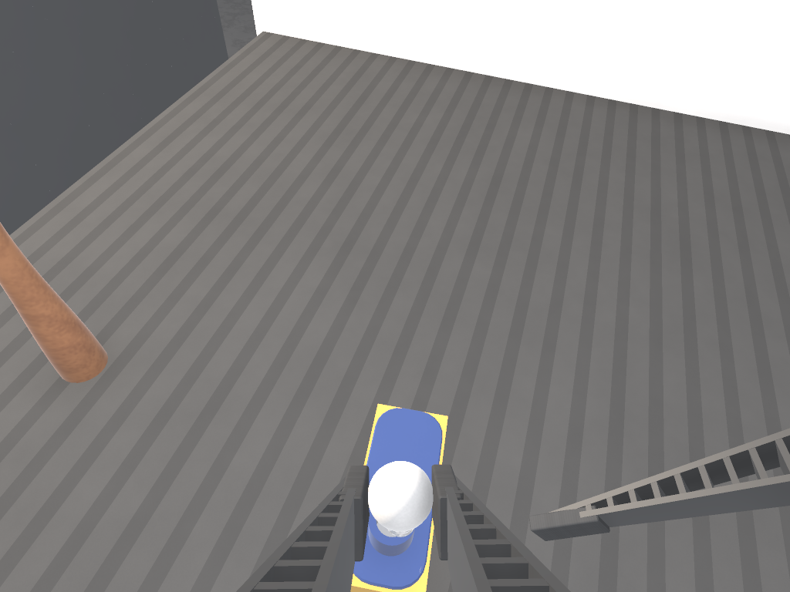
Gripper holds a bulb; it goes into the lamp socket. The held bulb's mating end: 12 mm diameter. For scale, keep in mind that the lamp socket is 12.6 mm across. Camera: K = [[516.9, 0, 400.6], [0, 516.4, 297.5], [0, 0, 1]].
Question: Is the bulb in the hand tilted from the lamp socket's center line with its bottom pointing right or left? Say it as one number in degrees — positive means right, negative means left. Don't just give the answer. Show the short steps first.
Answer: Bottom at (400, 521)
30 mm back along its center line: (400, 490)
If it were straight, that would be at (404, 491)
The difference has a component of 4.4 px left
At about 3.05 px/mm, that's 4.4 / 3.05 = 1.4 mm
Its tail end leans asin(1.4 / 30) = 3° that way, so its bottom points right
=> 3
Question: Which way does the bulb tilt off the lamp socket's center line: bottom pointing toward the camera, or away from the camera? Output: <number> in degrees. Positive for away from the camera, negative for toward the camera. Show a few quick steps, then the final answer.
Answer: If it were straight, the bulb would be seen about 17° from end-on
It's seen about 18° from end-on
Its tail end leans 18 - 17 = 1° away from the camera, so its bottom points toward the camera
=> -1
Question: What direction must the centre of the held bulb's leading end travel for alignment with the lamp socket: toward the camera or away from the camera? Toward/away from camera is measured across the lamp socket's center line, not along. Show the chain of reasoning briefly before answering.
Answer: Bottom at (400, 521), lamp socket at (392, 520)
Gap along the axis ≈ 10.7 mm
Pushed straight in, it lands at (399, 530)
Its miss has a component of 8.8 px toward the camera
Scale that way ≈ 2.68 px/mm
Offset = 8.8 / 2.68 = 3.3 mm
=> away
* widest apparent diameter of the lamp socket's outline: 33 px
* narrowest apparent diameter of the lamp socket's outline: 32 px
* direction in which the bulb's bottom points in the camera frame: [0.00, 0.66, 0.75]
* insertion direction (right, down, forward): [-0.05, 0.65, 0.76]
